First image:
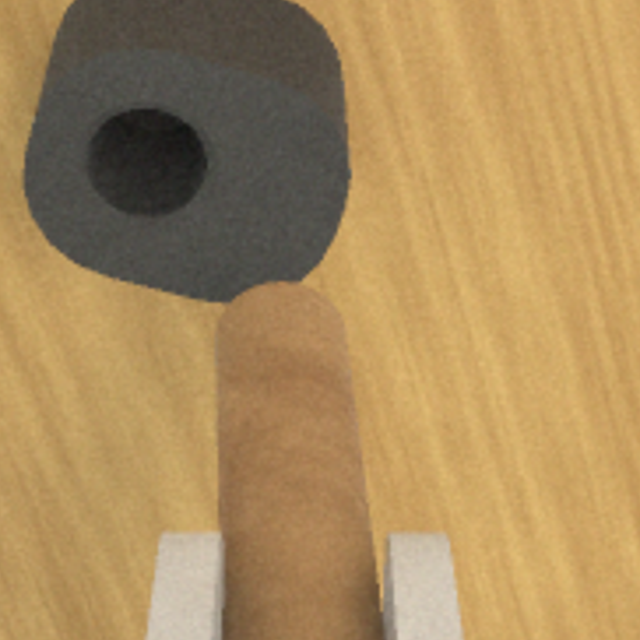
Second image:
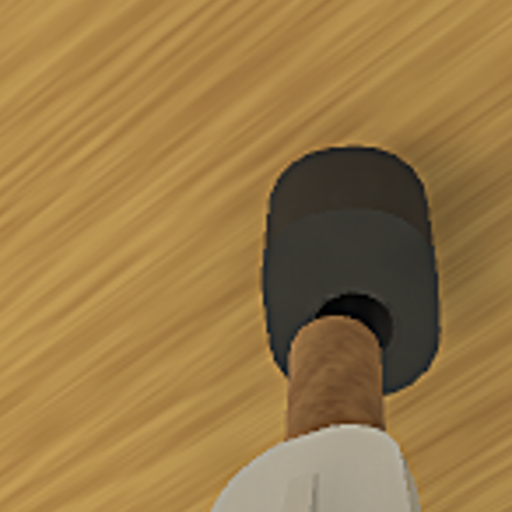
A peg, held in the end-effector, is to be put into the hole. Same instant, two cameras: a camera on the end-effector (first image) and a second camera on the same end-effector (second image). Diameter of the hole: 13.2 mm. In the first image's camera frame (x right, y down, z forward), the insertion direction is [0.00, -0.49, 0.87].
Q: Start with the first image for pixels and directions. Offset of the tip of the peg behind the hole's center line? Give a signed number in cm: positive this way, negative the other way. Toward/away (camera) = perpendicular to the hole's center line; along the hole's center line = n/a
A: 0.16
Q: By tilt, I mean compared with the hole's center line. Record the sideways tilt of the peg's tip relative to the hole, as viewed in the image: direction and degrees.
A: Left, 2°
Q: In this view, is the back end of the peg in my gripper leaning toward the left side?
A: No
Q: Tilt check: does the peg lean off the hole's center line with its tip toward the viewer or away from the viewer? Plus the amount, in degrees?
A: toward, 1°
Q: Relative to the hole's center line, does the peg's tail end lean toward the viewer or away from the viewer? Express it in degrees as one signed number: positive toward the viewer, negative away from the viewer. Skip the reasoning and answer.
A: -1
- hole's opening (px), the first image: (145, 168)
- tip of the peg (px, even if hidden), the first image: (279, 329)
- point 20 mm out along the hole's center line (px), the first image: (134, 257)
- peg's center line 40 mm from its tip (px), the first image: (300, 596)
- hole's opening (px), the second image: (353, 332)
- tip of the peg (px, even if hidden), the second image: (335, 350)
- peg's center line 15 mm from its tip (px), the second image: (335, 405)
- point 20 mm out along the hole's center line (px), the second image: (354, 399)
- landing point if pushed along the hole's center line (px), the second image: (335, 253)
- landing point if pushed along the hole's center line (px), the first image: (279, 190)
